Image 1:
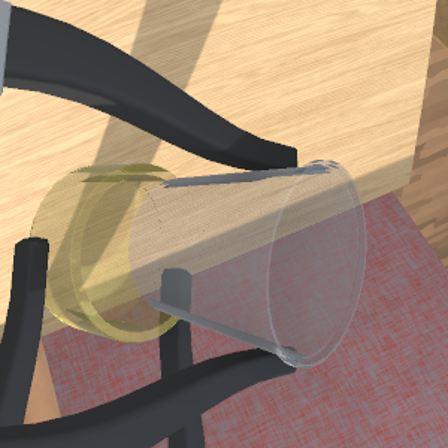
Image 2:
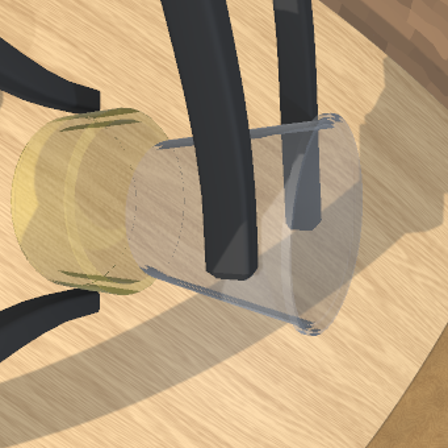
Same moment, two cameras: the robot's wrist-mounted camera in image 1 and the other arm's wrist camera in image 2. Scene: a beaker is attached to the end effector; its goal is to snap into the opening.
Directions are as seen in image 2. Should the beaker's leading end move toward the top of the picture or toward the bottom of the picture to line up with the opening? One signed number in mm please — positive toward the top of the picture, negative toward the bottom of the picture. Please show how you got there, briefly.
Leading end at [170, 209], opening at [133, 201]
Gap along the axis ≈ 11.1 mm
Pushed straight in, it lands at [141, 209]
Its miss has a component of 7.9 px toward the bottom of the picture
Scale that way ≈ 3.3 px/mm
Offset = 7.9 / 3.3 = 2.4 mm
Final answer: 2.4
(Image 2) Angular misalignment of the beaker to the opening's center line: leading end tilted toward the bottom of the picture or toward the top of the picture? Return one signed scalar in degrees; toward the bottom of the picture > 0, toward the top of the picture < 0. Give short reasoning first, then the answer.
Leading end at [170, 209]
30 mm back along its center line: [261, 218]
If it were straight, that would be at [263, 210]
The difference has a component of 7.8 px toward the bottom of the picture
At about 3.86 px/mm, that's 7.8 / 3.86 = 2.0 mm
Its back end leans asin(2.0 / 30) = 4° that way, so its leading end points toward the top of the picture
Final answer: -4
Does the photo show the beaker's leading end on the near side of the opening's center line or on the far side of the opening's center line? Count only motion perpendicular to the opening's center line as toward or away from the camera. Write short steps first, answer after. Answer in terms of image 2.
Image 2: leading end at [170, 209], opening at [133, 201]
Image 1: leading end at [177, 245], opening at [144, 254]
Let g be the gap along the axis, d the offset away from image 2's camera, and s the offset downward in image 2
s ≈ 2.4 mm
In image 2 it looks 11.1 mm out along the axis: 0.77 g + 0.63 d - 0.01 s = 11.1
In image 1 it looks -3.8 mm across the axis (down is positive): -1.0 d + 0.08 s = -3.8
Solving: g = 11.2 mm, d = 4.0 mm
Final answer: far side
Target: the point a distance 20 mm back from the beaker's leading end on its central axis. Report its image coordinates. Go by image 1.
[229, 252]
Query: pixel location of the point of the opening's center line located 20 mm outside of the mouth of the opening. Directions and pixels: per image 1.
[190, 260]
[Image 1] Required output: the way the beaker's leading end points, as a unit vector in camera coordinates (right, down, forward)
[-0.81, -0.09, 0.58]
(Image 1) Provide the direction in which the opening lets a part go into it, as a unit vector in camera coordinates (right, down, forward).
[-0.77, -0.06, 0.63]
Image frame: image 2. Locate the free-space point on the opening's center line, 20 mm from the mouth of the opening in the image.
[188, 201]
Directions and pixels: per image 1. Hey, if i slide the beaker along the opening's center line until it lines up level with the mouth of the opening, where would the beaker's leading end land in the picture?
[152, 242]
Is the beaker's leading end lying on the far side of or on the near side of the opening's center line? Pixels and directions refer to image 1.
far side
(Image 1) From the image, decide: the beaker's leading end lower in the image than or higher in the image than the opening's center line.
higher
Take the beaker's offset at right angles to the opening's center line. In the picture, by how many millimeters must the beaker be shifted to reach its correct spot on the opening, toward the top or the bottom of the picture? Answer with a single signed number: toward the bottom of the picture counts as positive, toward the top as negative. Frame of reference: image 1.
+3.8 mm
